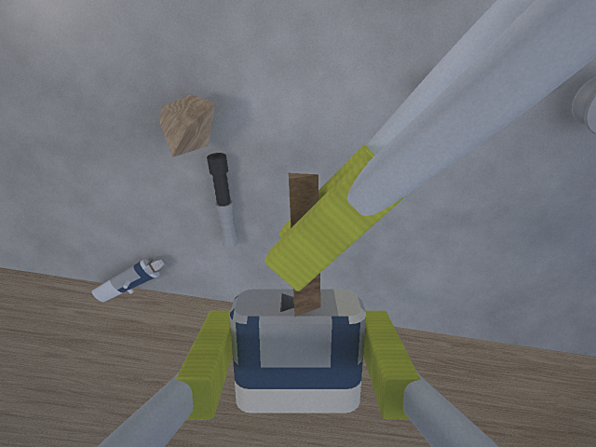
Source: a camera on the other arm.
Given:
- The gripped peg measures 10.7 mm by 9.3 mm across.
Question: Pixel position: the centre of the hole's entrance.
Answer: [291, 302]

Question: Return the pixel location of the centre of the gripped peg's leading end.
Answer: [303, 308]

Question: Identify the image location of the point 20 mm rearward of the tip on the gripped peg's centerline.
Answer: [301, 254]

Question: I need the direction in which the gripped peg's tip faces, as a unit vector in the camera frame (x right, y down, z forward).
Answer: [0.04, 0.95, 0.30]

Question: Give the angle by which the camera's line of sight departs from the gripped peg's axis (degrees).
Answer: 59

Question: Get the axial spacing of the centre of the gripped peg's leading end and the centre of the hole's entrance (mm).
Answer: 1

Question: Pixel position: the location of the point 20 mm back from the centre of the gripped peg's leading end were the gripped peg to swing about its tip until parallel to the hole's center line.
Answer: [303, 255]

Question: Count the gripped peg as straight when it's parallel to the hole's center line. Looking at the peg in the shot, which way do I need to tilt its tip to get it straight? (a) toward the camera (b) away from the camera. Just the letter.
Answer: b

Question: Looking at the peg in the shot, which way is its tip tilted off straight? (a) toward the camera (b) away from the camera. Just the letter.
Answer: a

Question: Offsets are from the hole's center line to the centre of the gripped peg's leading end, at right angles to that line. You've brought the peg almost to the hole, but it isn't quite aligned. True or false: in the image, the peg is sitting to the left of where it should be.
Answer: False

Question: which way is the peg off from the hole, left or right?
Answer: right

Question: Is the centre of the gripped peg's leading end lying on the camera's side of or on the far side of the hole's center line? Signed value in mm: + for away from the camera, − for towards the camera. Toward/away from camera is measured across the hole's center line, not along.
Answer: -6

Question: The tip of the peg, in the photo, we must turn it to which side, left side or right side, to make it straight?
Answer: left

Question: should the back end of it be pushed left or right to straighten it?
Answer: right

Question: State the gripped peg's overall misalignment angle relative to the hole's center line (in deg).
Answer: 3
